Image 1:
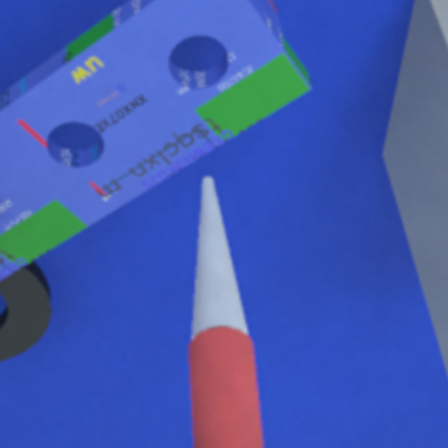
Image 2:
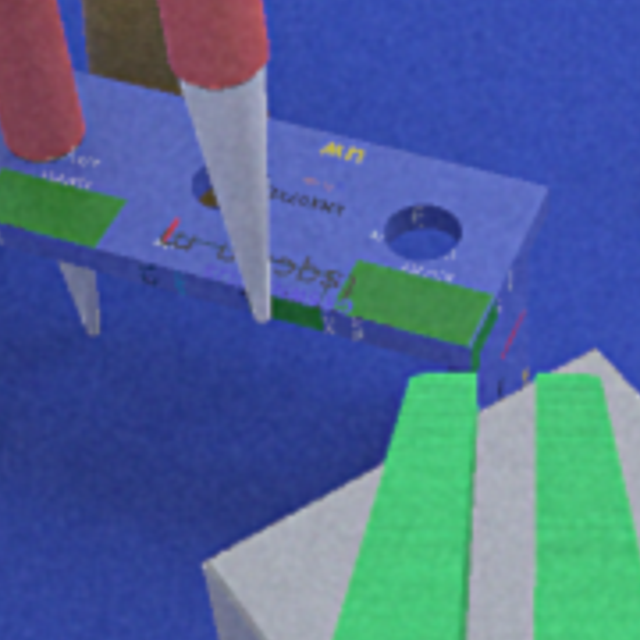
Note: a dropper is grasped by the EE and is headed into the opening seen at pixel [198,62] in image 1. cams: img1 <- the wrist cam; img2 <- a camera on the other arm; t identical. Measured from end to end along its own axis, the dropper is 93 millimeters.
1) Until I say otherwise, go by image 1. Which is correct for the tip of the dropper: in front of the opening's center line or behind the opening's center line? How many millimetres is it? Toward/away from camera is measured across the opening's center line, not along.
27 mm behind

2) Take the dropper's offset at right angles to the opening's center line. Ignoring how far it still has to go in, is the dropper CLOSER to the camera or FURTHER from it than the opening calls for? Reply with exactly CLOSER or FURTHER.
FURTHER

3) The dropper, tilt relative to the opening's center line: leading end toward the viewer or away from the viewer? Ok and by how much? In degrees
1° away

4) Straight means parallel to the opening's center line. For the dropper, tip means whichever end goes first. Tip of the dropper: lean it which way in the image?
Left

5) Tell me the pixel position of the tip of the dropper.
(207, 180)

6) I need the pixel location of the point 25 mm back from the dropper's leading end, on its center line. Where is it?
(214, 270)

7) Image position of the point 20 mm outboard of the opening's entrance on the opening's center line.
(210, 136)

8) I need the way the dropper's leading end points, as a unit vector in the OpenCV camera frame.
[-0.07, -0.84, 0.53]

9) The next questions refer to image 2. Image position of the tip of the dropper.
(262, 316)

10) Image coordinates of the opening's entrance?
(422, 232)

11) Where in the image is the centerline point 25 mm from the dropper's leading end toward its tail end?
(239, 176)

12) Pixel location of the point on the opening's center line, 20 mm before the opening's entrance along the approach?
(416, 127)

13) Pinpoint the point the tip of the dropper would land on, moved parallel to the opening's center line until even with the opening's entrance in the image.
(263, 322)

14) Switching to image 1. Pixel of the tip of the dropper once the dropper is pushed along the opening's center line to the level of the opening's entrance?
(207, 176)

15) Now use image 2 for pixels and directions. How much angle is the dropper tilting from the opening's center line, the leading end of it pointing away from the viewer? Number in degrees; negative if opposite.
-3

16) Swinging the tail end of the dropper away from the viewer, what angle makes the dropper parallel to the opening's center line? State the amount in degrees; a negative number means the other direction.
-3
